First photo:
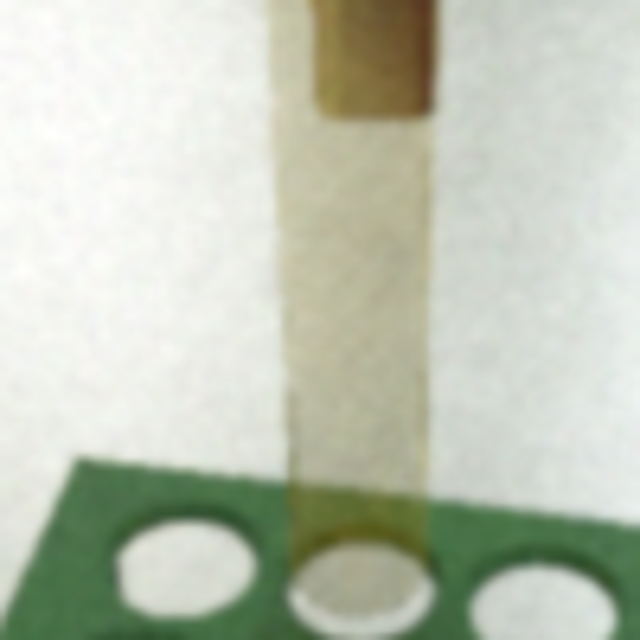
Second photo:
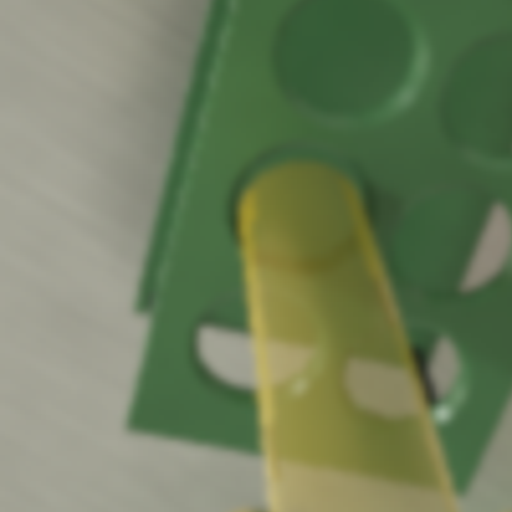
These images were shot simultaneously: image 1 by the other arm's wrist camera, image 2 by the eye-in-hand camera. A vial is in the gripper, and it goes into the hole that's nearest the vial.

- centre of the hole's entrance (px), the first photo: (361, 578)
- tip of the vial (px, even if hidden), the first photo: (359, 572)
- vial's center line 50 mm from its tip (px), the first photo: (355, 348)
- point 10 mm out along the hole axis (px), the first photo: (360, 537)
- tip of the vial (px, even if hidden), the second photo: (300, 214)
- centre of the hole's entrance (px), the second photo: (302, 210)
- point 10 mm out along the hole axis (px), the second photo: (307, 232)
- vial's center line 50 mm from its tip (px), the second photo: (329, 347)
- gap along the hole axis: 1.2 mm
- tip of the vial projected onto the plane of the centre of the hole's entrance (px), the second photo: (300, 211)
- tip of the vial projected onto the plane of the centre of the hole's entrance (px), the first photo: (359, 577)

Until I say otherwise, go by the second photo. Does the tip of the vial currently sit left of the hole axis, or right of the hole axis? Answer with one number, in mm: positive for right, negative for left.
-0.5
